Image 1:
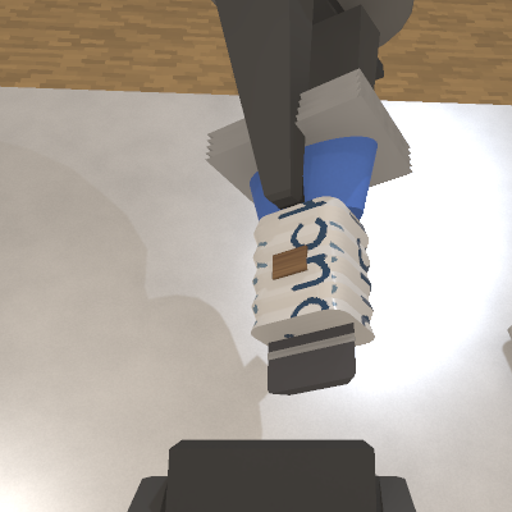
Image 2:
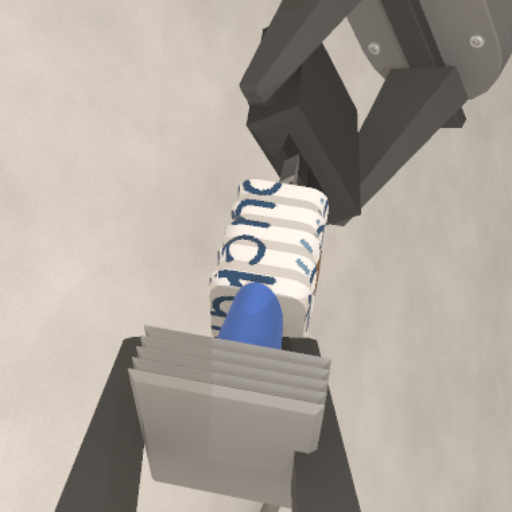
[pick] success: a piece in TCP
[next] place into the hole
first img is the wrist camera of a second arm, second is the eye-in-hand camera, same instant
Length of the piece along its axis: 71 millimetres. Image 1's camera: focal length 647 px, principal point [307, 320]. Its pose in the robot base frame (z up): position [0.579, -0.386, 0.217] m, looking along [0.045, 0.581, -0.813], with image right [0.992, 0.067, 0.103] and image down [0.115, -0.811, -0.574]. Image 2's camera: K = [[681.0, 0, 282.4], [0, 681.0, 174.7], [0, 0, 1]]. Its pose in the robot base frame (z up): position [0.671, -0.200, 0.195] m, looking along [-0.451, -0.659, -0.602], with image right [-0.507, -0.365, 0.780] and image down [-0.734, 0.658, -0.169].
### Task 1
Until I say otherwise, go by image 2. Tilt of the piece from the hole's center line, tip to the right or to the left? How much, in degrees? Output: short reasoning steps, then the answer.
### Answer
Tip at [290, 183]
50 mm back along its center line: [249, 352]
If it were straight, that would be at [276, 345]
The difference has a component of 27.0 px to the left
At about 4.93 px/mm, that's 27.0 / 4.93 = 5.5 mm
Its back end leans asin(5.5 / 50) = 6° that way, so its tip points to the right
Answer: 6 degrees right
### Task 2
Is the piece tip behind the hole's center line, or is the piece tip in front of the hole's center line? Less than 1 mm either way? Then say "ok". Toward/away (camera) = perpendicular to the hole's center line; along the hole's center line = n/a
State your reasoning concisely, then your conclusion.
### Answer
Image 2: tip at [290, 183], hole at [301, 166]
Image 1: tip at [314, 387], hole at [291, 442]
Let g be the gap along the axis, d the offset away from image 2's camera, and s the offset to the right in image 2
s ≈ -2.6 mm
In image 2 it looks 4.4 mm out along the axis: 0.63 g + 0.77 d + 0.01 s = 4.4
In image 1 it looks 12.1 mm out along the axis: 0.99 g - 0.06 d + 0.1 s = 12.1
Solving: g = 12.2 mm, d = -4.3 mm
Answer: In front
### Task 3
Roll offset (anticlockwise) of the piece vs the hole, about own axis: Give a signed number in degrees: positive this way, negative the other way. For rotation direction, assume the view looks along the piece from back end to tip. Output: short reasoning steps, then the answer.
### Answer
Across its tip, its midline runs from [283, 182] to [296, 184]
Matched to the hole, that would run from [284, 184] to [296, 181]
So it's rolled about 30° clockwise
Answer: -30
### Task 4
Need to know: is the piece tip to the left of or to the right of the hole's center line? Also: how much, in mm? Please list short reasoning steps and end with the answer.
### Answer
Tip at [290, 183], hole at [301, 166]
Gap along the axis ≈ 12.2 mm
Pushed straight in, it lands at [292, 153]
Its miss has a component of 9.6 px to the left
Scale that way ≈ 3.67 px/mm
Offset = 9.6 / 3.67 = 2.6 mm
Answer: 2.6 mm left
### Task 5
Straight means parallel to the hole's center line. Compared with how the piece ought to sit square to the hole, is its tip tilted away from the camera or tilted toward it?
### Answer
Toward it
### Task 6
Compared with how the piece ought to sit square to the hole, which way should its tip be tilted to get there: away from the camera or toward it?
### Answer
Away from the camera
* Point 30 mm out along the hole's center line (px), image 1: [292, 312]
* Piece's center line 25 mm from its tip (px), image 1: [312, 288]
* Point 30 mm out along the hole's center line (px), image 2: [296, 245]
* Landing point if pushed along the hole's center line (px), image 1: [314, 442]
